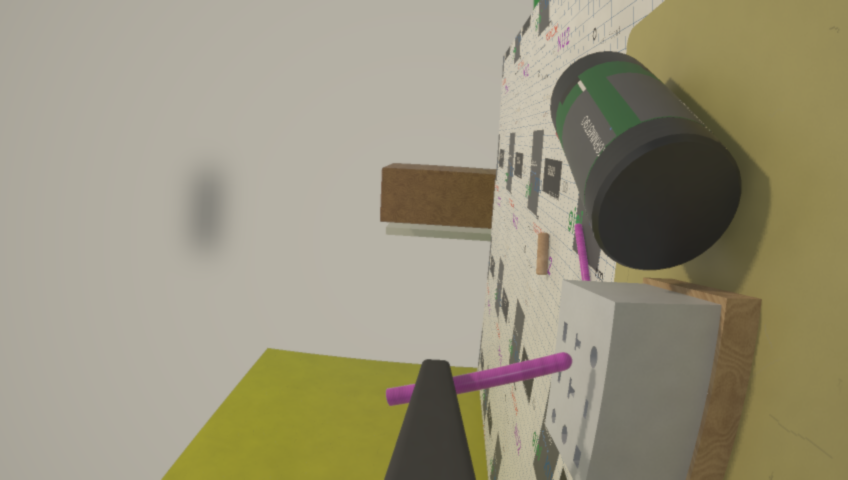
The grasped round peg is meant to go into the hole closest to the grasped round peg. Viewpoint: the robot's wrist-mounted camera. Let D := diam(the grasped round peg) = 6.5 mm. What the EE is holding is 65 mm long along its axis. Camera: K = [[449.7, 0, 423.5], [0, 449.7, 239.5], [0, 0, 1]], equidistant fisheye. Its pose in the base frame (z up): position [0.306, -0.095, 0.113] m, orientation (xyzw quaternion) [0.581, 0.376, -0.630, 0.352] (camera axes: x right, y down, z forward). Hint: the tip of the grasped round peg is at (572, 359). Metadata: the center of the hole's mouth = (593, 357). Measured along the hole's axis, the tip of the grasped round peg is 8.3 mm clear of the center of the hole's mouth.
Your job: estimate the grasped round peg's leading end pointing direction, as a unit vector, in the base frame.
[-0.21, 0.26, -0.94]
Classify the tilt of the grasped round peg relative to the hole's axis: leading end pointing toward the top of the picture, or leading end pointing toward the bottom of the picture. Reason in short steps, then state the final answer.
Leading end at (572, 359)
50 mm back along its center line: (430, 390)
If it were straight, that would be at (424, 352)
The difference has a component of 38.5 px toward the bottom of the picture
At about 2.91 px/mm, that's 38.5 / 2.91 = 13.2 mm
Its back end leans asin(13.2 / 50) = 15° that way, so its leading end points toward the top of the picture
Answer: Up
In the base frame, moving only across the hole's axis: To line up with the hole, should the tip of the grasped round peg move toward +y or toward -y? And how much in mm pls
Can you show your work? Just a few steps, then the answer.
Move toward the bottom of the picture ≈ -0.8 mm, along [0.97, -0.24, 0.00]
Move away from the viewer ≈ 1.1 mm, along [-0.24, -0.97, 0.00]
y: -0.8 × -0.24 + 1.1 × -0.97 = -0.9 mm
Answer: 0.9 mm -y
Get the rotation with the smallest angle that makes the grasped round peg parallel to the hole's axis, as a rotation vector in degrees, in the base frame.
[-15, -12, 0]
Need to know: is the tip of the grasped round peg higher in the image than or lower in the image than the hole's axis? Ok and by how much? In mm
0.8 mm lower
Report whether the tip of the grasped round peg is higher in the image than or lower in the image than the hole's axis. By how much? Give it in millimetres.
0.8 mm lower
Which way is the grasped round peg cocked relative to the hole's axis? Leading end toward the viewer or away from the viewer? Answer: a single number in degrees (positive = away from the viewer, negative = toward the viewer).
-12
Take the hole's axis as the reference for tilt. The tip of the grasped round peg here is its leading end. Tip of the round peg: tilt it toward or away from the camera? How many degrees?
Away, 12°
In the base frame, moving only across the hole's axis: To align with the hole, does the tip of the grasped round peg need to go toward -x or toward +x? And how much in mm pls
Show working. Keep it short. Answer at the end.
Move toward the bottom of the picture ≈ -0.8 mm, along [0.97, -0.24, 0.00]
Move away from the viewer ≈ 1.1 mm, along [-0.24, -0.97, 0.00]
x: -0.8 × 0.97 + 1.1 × -0.24 = -1.0 mm
Answer: 1.0 mm -x
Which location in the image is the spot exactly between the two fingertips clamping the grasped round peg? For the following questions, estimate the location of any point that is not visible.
(434, 382)
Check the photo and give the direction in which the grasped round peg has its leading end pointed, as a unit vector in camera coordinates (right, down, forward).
[0.95, -0.24, -0.17]
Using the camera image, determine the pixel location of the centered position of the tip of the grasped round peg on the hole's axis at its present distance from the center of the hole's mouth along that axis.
(571, 356)
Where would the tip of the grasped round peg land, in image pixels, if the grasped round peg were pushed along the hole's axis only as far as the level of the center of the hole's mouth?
(594, 359)
